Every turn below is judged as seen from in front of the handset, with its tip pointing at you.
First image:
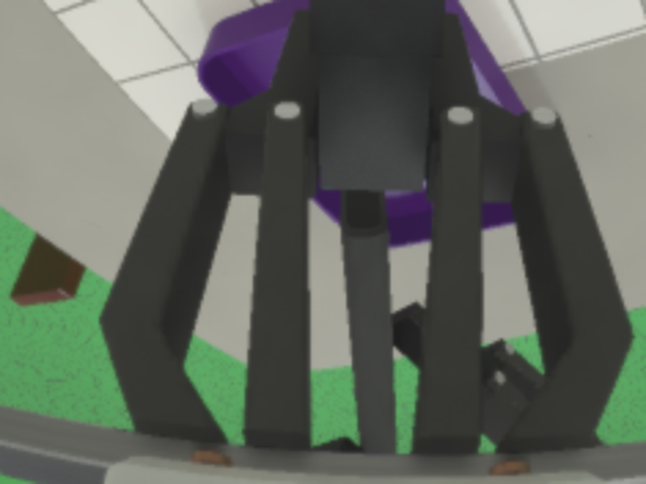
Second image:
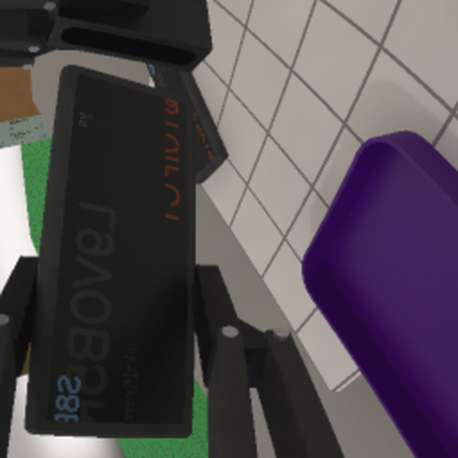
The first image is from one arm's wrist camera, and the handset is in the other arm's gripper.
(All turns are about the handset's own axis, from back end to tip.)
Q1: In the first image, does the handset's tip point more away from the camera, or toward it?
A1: Toward
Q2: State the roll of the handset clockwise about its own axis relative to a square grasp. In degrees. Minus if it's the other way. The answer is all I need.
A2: -22
